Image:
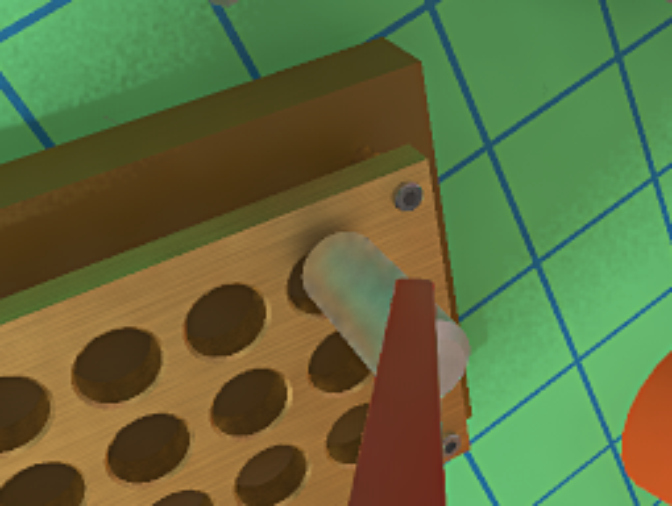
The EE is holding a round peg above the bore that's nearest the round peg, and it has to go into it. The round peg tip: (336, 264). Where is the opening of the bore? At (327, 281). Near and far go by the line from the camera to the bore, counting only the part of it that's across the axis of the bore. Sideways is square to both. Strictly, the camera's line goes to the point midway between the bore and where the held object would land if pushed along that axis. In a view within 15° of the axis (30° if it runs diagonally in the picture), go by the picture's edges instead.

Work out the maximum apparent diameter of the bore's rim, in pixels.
82
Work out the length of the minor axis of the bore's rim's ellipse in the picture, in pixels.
63
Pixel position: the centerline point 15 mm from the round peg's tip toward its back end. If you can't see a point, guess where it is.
(370, 301)
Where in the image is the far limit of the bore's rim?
(348, 304)
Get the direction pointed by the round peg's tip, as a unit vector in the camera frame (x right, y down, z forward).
[-0.46, -0.36, 0.81]
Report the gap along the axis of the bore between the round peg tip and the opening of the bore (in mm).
2
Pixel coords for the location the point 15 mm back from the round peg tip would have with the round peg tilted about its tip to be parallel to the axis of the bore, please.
(373, 304)
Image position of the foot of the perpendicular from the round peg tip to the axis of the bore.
(331, 285)
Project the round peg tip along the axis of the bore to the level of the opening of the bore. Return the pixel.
(332, 259)
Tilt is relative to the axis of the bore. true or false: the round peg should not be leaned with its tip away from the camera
true
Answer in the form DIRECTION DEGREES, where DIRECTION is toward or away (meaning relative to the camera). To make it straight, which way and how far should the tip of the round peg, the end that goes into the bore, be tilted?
toward 3
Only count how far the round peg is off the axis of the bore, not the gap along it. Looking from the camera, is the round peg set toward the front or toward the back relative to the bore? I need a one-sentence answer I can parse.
It is set toward the front.
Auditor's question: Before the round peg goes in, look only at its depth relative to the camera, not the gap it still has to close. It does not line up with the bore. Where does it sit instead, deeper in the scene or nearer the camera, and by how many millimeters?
Nearer the camera, 3 mm
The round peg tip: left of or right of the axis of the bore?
Right
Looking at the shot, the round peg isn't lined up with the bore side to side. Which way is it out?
Right
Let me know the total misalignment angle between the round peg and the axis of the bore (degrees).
3
